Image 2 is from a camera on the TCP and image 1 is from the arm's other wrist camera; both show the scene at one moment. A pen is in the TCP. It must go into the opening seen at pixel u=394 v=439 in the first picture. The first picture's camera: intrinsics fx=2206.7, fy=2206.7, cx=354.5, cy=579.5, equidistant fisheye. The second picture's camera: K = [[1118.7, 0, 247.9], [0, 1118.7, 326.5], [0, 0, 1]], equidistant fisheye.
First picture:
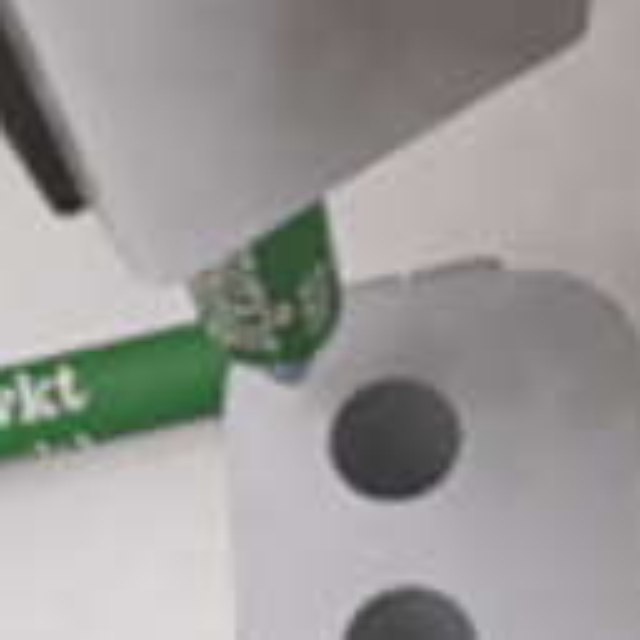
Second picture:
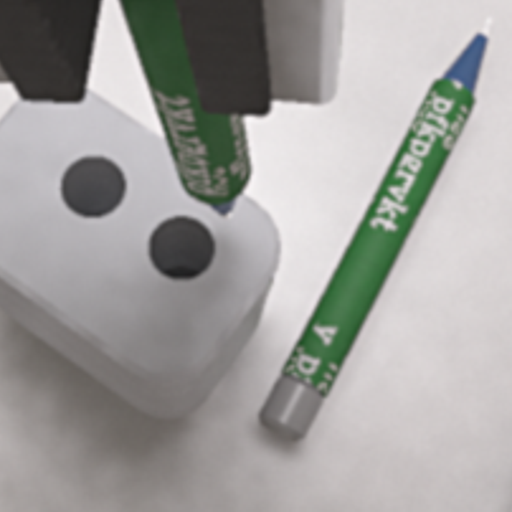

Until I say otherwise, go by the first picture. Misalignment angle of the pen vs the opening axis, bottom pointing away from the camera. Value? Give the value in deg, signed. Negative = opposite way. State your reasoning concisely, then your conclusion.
Bottom at [294, 388]
20 mm back along its center line: [271, 306]
If it were straight, that would be at [250, 283]
The difference has a component of 28.0 px toward the camera
At about 12.51 px/mm, that's 28.0 / 12.51 = 2.2 mm
Its top leans asin(2.2 / 20) = 6° that way, so its bottom points away from the camera
Final answer: 6
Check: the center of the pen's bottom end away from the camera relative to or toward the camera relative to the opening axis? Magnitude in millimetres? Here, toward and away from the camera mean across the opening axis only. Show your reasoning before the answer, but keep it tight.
The first picture: bottom at [294, 388], opening at [394, 439]
The second picture: bottom at [226, 216], opening at [181, 247]
Let g be the gap along the axis, d the offset away from the first picture's camera, and s the offset to the right in the first picture
s ≈ -6.0 mm
In the first picture it looks 6.4 mm out along the axis: 0.37 g + 0.93 d + 0.04 s = 6.4
In the second picture it looks 5.1 mm out along the axis: 0.28 g - 0.31 d - 0.91 s = 5.1
Solving: g = 4.6 mm, d = 5.3 mm
Final answer: 5.3 mm away
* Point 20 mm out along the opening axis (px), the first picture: [362, 342]
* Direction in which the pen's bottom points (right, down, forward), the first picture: [0.06, 0.21, 0.98]
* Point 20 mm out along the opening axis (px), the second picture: [182, 208]
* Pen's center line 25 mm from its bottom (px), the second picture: [212, 161]
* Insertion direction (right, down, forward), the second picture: [-0.06, 0.21, 0.98]
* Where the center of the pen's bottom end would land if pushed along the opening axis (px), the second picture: [225, 225]
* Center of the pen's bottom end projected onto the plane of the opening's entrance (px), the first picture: [303, 409]
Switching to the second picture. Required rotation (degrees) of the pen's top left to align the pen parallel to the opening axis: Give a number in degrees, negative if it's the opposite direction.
-7
